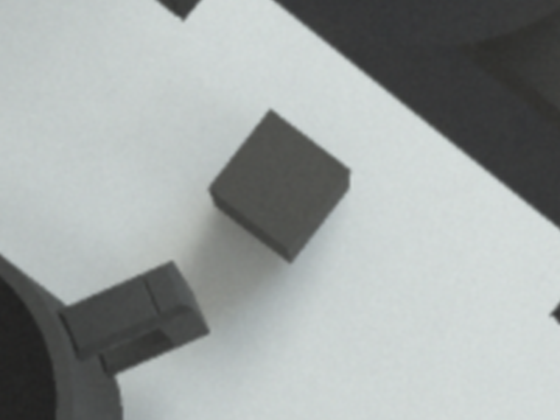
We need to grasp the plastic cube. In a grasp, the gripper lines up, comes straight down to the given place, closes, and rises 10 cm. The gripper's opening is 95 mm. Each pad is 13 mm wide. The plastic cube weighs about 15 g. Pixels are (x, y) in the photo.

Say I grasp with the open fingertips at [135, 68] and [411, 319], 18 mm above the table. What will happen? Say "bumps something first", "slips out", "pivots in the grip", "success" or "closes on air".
success
